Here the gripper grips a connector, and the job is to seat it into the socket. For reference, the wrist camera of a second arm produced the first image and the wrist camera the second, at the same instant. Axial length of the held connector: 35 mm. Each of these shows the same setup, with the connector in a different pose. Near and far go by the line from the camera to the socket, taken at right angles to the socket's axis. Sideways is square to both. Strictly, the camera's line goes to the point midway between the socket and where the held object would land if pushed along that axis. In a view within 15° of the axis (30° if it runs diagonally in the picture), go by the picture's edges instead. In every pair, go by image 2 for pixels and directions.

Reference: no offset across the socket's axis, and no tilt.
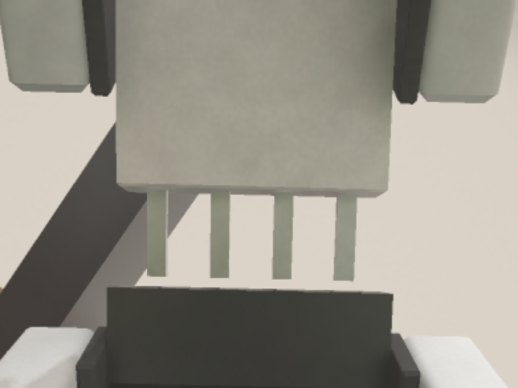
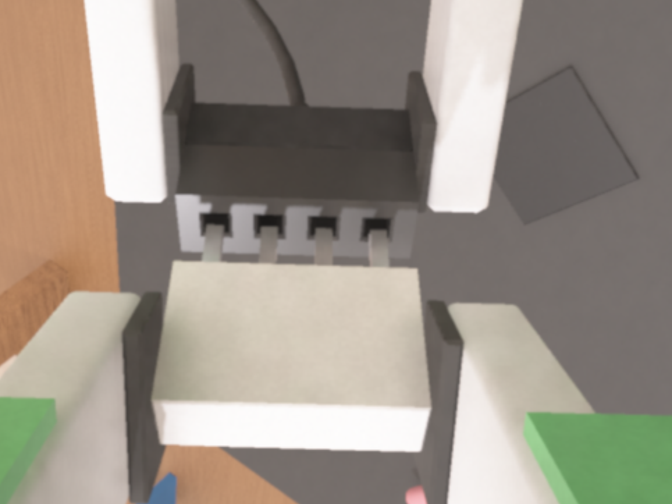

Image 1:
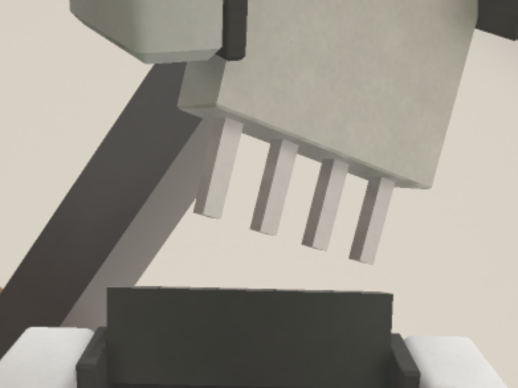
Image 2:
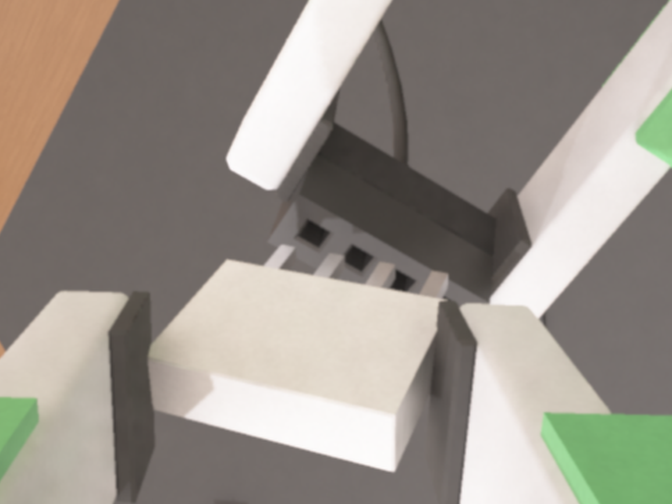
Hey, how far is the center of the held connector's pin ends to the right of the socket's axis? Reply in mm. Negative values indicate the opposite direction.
-2.7
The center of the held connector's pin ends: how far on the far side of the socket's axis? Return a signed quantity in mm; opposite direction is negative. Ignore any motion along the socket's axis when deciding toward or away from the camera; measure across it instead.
-5.8
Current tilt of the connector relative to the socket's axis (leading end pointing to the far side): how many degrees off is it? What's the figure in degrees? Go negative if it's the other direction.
4
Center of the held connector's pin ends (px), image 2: (362, 265)

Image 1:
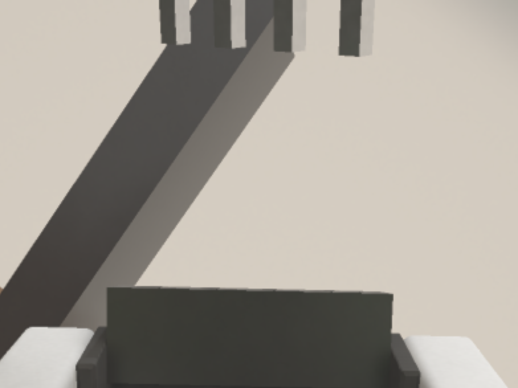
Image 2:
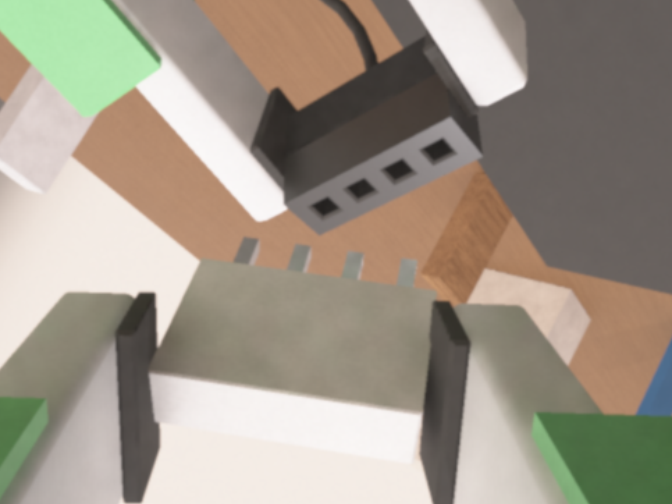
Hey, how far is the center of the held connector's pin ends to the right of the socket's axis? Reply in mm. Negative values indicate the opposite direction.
-8.5
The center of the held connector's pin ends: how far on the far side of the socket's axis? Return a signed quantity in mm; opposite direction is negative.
-12.0
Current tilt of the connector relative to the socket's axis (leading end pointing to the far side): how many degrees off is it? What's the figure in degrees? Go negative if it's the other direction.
17
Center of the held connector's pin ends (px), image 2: (329, 254)

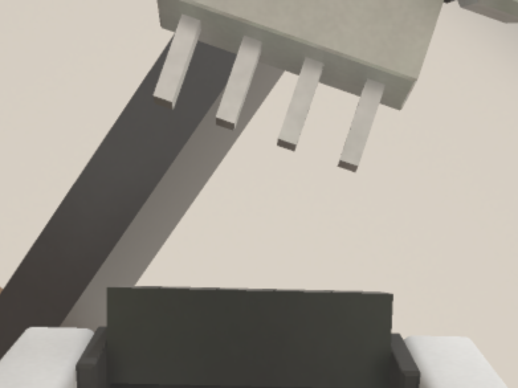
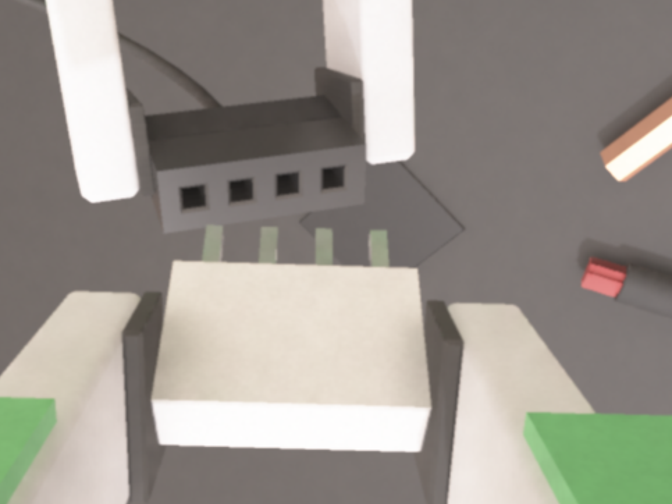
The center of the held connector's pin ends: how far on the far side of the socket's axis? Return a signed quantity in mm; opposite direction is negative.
-1.9
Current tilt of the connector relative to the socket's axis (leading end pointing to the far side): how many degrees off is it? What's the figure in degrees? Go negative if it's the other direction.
-4
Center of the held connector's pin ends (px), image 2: (296, 233)

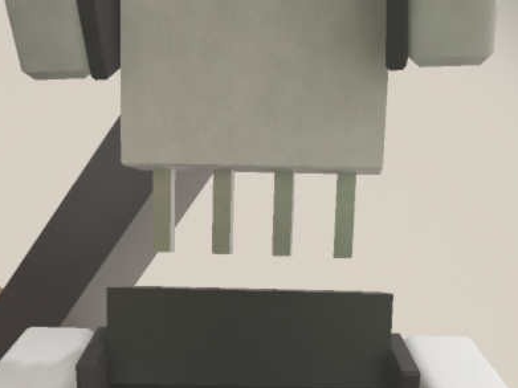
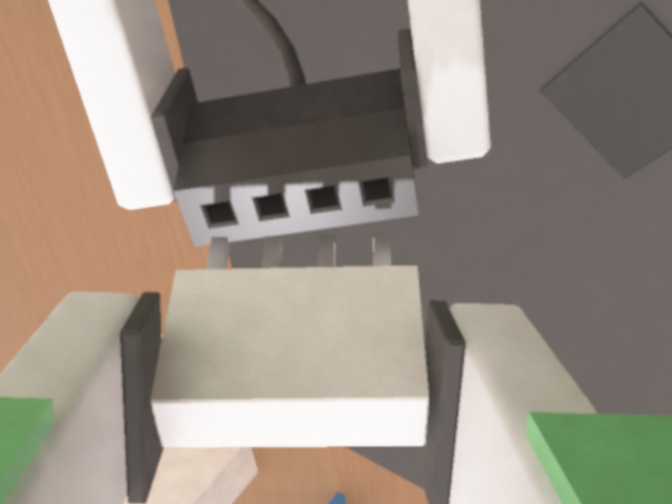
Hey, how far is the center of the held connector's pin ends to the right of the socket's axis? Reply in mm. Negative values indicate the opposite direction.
0.7
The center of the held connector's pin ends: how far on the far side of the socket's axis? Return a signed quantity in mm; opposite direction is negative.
3.5
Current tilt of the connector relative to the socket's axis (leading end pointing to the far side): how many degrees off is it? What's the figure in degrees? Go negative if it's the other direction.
3
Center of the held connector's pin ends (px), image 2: (300, 241)

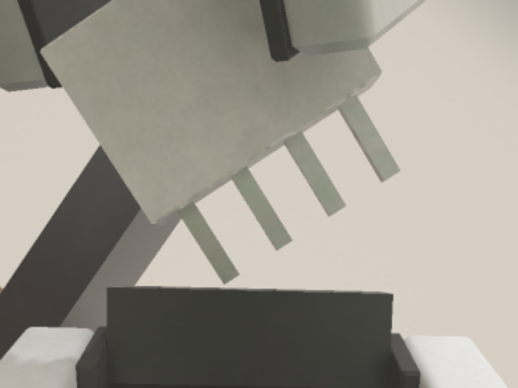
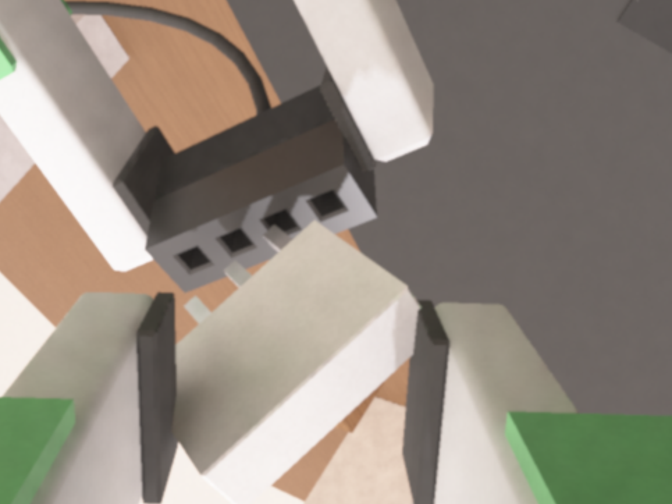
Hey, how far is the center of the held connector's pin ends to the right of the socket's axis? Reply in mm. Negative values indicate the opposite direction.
-5.9
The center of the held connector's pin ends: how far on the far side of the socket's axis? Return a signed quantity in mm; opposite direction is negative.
4.7
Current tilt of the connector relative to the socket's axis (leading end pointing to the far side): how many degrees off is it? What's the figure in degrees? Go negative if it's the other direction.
23
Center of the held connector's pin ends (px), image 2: (213, 288)
